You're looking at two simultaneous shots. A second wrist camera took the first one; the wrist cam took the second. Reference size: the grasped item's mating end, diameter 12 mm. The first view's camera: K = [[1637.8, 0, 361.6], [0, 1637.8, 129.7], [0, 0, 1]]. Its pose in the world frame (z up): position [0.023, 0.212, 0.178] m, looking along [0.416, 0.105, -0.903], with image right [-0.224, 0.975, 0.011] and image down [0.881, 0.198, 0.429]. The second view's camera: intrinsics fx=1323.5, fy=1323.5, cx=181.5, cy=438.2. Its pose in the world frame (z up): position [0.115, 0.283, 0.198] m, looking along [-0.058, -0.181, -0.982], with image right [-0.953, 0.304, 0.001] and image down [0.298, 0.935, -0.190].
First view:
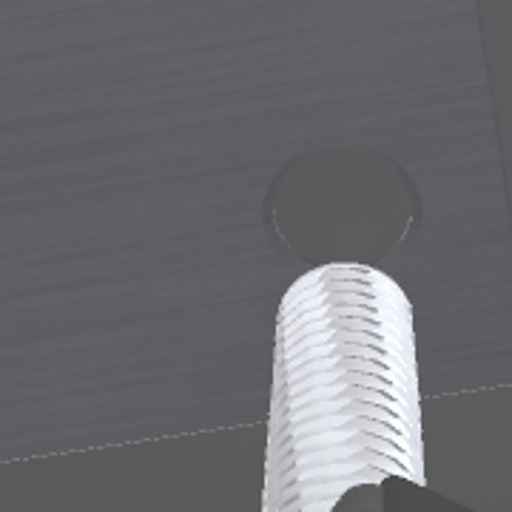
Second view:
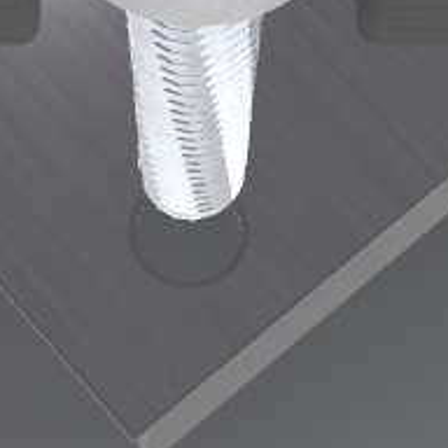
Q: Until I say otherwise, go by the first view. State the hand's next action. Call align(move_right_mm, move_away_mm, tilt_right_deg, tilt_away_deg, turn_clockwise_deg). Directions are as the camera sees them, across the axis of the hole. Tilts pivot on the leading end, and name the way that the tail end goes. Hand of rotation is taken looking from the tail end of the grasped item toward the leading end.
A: align(-0.2, 0.2, 0, 0, 0)
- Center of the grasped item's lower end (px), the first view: (344, 318)
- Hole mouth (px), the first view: (342, 214)
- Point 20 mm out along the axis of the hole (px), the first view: (342, 324)
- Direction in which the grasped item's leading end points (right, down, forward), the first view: [-0.01, -0.43, 0.90]
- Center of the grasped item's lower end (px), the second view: (192, 172)
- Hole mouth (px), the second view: (188, 230)
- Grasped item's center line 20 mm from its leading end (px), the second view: (193, 92)
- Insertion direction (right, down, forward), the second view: [0.00, 0.19, 0.98]
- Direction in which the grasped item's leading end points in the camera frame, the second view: [0.00, 0.19, 0.98]
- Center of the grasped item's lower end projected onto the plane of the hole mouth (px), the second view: (190, 230)
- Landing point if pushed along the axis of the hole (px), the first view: (344, 212)
